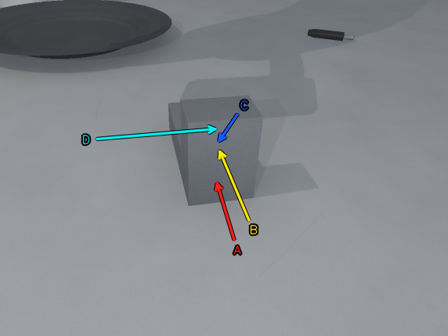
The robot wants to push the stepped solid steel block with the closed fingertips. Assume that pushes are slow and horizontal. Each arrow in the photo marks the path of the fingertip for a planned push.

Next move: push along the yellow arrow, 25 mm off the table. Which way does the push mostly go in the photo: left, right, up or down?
up

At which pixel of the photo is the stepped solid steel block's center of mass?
[209, 142]

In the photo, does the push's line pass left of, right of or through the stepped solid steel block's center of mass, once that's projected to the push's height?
Through it

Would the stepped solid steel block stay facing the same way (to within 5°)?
Yes.
